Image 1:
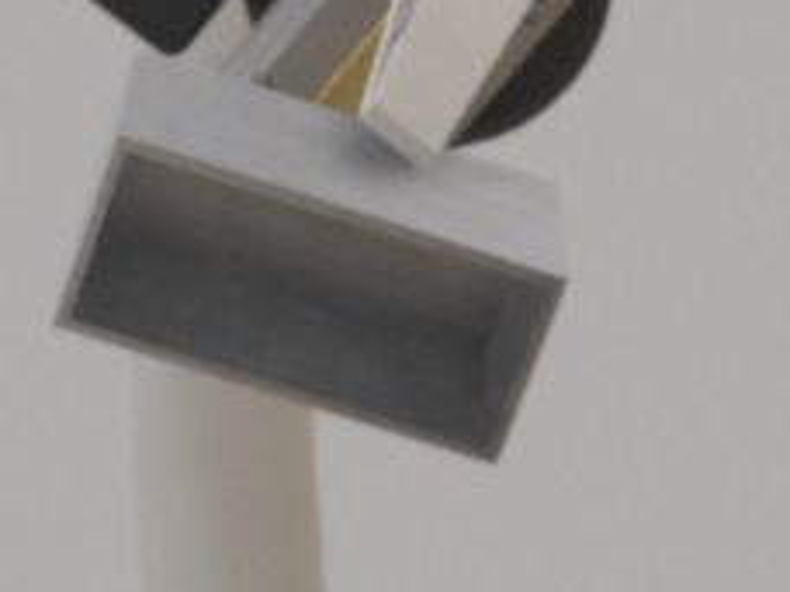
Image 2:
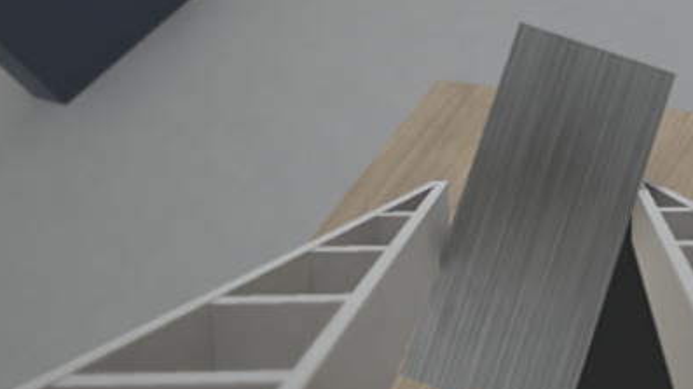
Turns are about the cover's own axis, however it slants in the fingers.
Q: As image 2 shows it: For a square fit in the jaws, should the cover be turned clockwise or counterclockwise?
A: counterclockwise
